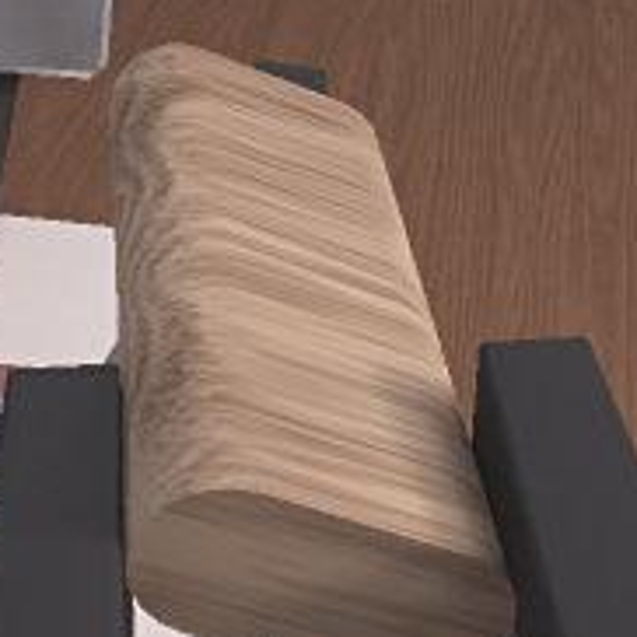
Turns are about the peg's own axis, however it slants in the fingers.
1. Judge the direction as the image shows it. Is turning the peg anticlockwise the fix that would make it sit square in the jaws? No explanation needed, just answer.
yes
